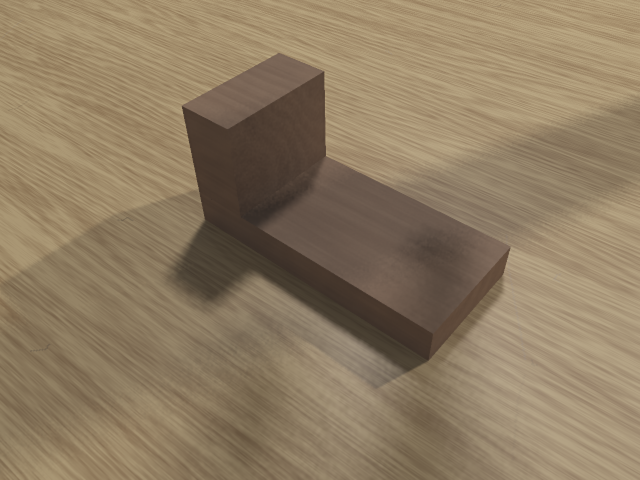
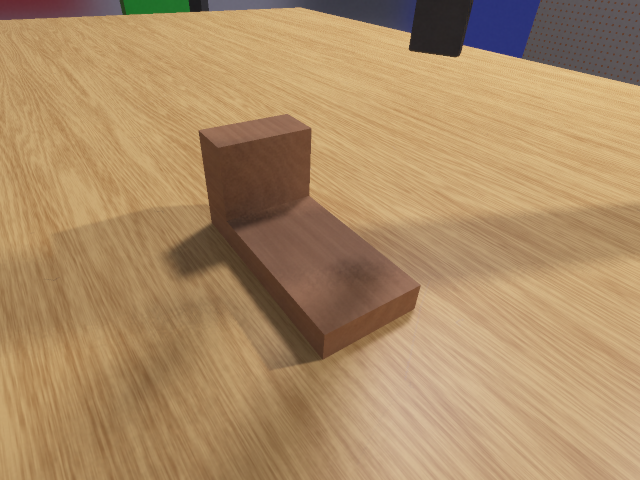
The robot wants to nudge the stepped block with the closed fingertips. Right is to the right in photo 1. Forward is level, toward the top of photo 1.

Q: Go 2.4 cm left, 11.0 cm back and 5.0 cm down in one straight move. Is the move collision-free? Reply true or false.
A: true
